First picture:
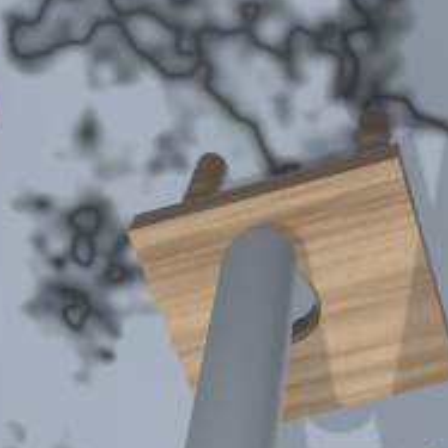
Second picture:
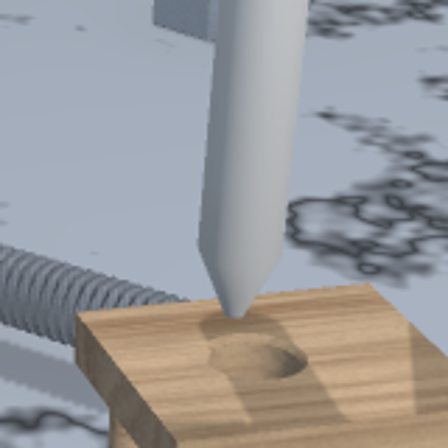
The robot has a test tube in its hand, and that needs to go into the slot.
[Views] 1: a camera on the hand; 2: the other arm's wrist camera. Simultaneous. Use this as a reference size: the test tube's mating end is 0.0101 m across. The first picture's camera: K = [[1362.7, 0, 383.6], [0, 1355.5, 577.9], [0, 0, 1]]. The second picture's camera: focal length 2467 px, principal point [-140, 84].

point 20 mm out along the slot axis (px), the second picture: [266, 196]
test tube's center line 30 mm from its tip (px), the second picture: [255, 90]
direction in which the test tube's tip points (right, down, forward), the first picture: [0.01, -0.67, 0.74]

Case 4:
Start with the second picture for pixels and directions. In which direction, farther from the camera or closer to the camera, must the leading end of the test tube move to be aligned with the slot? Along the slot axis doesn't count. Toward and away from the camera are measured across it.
closer

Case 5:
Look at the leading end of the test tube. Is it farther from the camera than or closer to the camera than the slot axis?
farther
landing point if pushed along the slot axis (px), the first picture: [266, 230]
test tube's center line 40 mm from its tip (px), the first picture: [239, 398]
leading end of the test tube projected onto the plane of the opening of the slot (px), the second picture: [233, 315]
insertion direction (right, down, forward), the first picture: [0.01, -0.57, 0.82]
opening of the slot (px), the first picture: [277, 306]

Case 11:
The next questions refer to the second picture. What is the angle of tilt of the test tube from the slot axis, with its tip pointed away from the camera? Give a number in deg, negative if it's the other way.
7

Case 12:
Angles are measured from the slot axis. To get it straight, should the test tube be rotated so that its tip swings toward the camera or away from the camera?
Toward the camera
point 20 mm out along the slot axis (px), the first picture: [265, 369]
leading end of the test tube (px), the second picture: [233, 312]
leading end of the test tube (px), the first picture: [266, 231]
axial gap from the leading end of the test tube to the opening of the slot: 0.3 mm
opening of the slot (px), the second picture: [254, 356]

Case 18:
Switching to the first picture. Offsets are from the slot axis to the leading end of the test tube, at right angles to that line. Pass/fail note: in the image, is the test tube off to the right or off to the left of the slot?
Off to the left
